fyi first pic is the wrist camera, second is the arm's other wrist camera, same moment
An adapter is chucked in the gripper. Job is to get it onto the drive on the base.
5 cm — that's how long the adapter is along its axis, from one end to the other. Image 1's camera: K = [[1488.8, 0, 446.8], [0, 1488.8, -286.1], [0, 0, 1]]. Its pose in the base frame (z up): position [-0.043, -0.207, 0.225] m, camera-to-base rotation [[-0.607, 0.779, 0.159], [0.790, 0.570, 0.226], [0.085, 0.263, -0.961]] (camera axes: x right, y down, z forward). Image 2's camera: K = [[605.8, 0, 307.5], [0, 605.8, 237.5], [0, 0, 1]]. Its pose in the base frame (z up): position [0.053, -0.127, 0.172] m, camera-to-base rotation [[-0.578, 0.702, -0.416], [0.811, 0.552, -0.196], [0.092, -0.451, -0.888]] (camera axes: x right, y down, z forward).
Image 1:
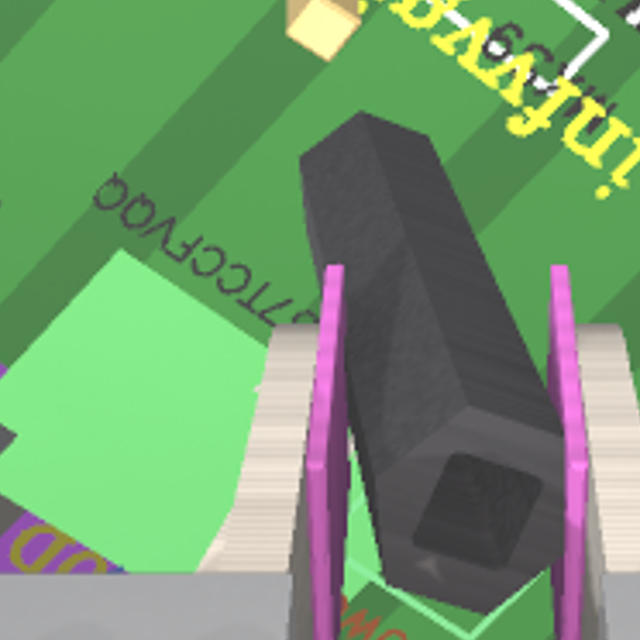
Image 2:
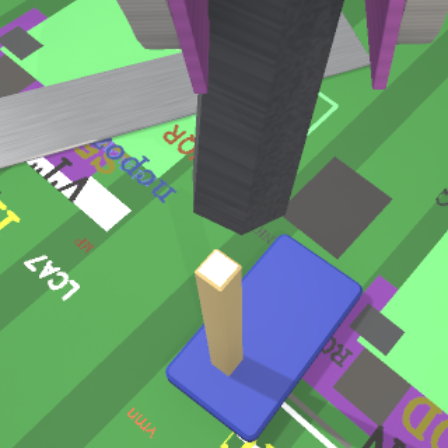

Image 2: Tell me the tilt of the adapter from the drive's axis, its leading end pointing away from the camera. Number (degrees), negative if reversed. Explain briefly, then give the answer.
Leading end at (238, 194)
20 mm back along its center line: (256, 84)
If it were straight, that would be at (236, 102)
The difference has a component of 19.1 px farther from the camera
At about 6.97 px/mm, that's 19.1 / 6.97 = 2.7 mm
Its back end leans asin(2.7 / 20) = 8° that way, so its leading end points closer to the camera
So: -8
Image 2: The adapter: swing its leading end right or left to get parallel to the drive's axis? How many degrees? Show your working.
Leading end at (238, 194)
20 mm back along its center line: (256, 84)
If it were straight, that would be at (236, 102)
The difference has a component of 21.4 px right
At about 8.86 px/mm, that's 21.4 / 8.86 = 2.4 mm
Its back end leans asin(2.4 / 20) = 7° that way, so its leading end points left
So: 7 deg right
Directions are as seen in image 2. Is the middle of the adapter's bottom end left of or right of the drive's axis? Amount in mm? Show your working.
Leading end at (238, 194), drive at (218, 268)
Gap along the axis ≈ 28.8 mm
Pushed straight on, it lands at (239, 275)
Its miss has a component of 21.3 px right
Scale that way ≈ 5.5 px/mm
Offset = 21.3 / 5.5 = 3.9 mm
So: 3.9 mm right
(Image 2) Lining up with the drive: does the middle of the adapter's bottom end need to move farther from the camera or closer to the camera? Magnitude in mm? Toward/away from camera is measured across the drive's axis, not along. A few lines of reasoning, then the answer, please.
Image 2: leading end at (238, 194), drive at (218, 268)
Image 1: leading end at (367, 181), drive at (323, 30)
Let g be the gap along the axis, d the offset away from image 2's camera, and s the offset to the right in image 2
s ≈ 3.9 mm
In image 2 it looks 10.1 mm out along the axis: 0.41 g + 0.91 d - 0.04 s = 10.1
In image 1 it looks 14.3 mm out along the axis: 0.46 g - 0.89 d - 0.08 s = 14.3
Solving: g = 28.6 mm, d = -1.6 mm
So: 1.6 mm farther
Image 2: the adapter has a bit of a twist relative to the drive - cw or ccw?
ccw
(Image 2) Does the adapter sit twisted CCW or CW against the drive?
It sits twisted 11° CCW.
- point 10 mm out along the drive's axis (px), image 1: (324, 73)
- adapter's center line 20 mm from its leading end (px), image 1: (401, 282)
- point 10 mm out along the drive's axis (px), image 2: (215, 244)
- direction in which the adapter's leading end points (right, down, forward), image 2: [-0.20, 0.57, 0.80]
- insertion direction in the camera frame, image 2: [-0.09, 0.45, 0.89]
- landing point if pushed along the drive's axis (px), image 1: (358, 39)
